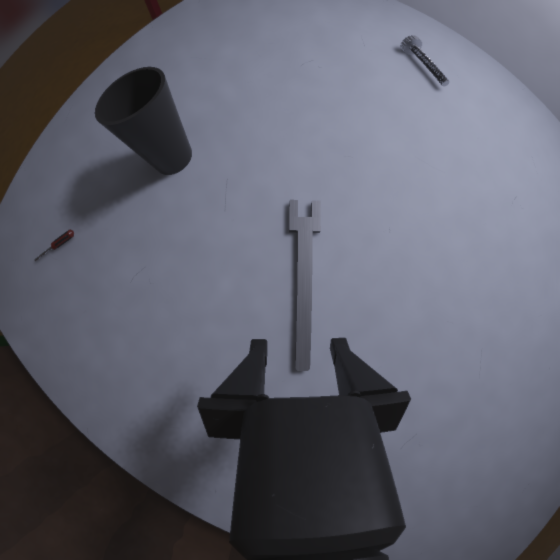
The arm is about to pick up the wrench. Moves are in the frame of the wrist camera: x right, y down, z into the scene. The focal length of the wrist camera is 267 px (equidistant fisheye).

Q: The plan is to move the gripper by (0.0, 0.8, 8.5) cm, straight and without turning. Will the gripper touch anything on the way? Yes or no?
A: No

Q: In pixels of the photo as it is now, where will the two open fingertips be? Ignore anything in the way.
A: (272, 330) and (312, 329)

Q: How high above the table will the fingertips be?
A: 1.7 cm

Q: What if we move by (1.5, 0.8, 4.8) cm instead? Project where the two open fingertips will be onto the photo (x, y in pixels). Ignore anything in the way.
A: (290, 340) and (337, 338)

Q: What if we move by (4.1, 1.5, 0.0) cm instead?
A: (337, 367) and (393, 363)

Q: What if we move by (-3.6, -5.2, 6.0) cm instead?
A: (225, 261) and (270, 260)

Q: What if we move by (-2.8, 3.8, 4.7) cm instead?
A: (234, 376) and (280, 377)
